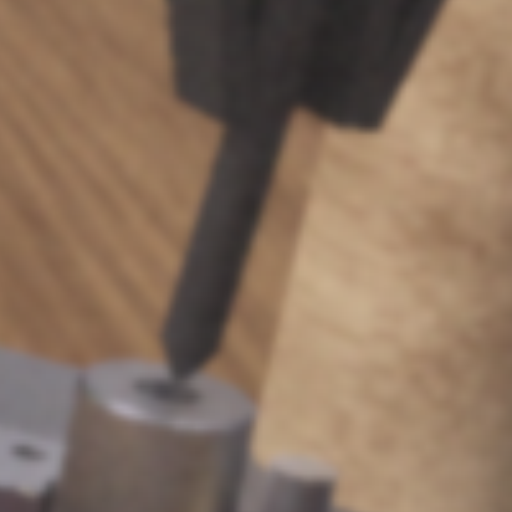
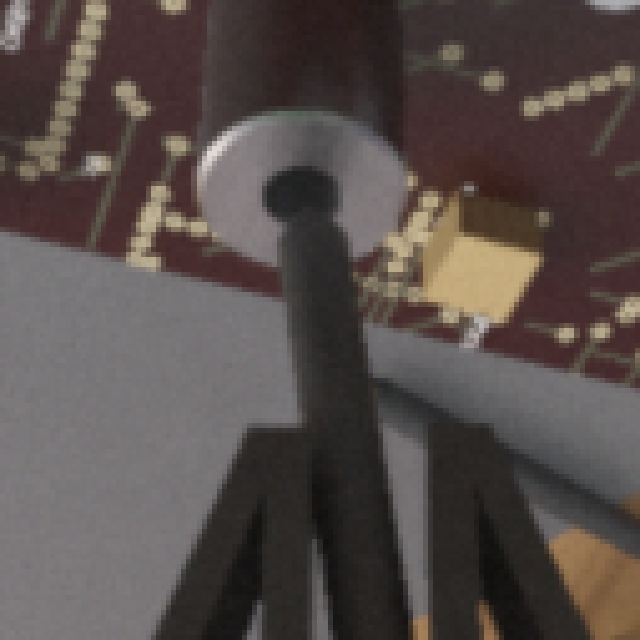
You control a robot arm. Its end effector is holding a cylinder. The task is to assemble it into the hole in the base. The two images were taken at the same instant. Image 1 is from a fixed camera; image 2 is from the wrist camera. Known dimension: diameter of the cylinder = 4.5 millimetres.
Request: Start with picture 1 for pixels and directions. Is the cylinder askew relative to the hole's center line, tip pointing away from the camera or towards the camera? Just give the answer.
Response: Towards

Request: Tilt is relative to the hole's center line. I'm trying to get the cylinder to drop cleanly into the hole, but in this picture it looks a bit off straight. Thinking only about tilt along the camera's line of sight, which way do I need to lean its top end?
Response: Toward the camera

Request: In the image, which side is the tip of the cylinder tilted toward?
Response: Left

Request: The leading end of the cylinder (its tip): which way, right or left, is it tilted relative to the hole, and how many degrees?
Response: Left, 6°

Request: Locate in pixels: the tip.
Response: (178,378)

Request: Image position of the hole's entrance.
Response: (168,391)

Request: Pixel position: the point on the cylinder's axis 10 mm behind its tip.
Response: (219,247)

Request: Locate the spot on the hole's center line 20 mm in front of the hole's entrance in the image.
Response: (221,123)

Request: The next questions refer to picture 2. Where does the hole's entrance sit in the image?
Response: (302,197)

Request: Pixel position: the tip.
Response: (308,214)

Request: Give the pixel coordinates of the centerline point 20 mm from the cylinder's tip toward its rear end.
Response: (346,462)

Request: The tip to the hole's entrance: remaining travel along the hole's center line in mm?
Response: 1.1 mm

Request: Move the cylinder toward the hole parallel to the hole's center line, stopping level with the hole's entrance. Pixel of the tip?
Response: (308,202)

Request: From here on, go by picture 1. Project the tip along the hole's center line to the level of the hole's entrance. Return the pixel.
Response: (175,393)
